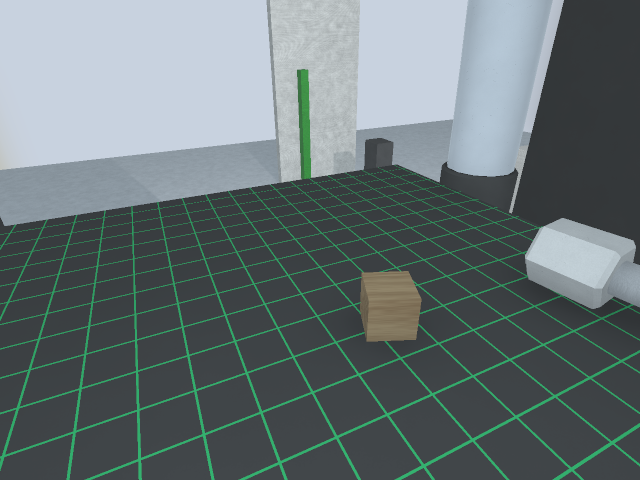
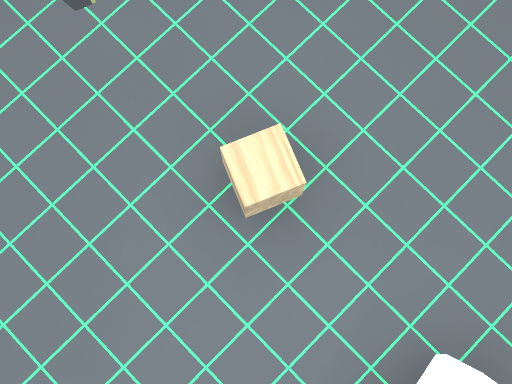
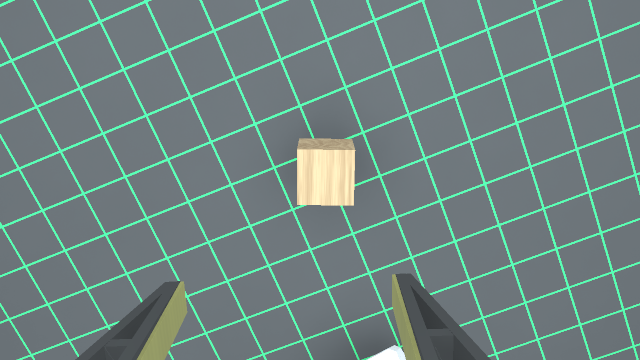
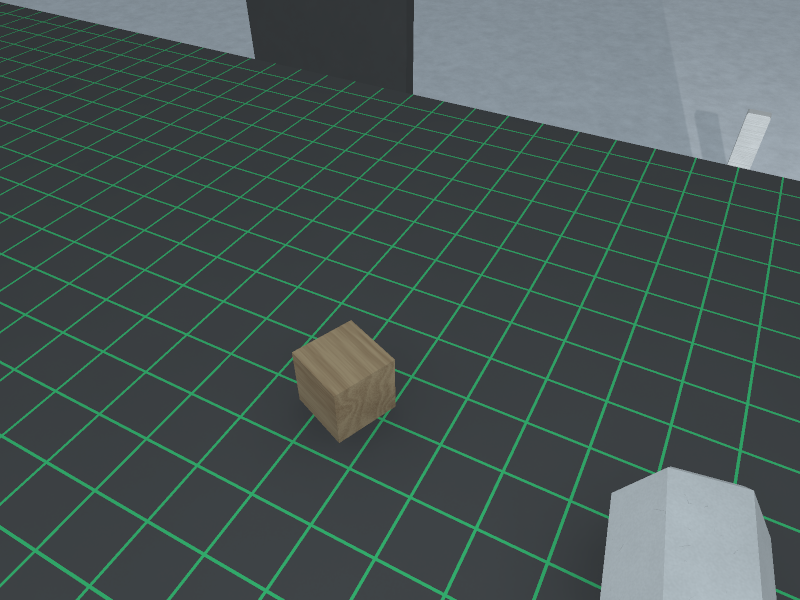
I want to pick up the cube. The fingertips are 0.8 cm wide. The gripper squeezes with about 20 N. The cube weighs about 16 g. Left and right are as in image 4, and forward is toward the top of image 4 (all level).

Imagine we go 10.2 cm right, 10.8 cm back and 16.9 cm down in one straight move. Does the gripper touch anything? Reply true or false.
true
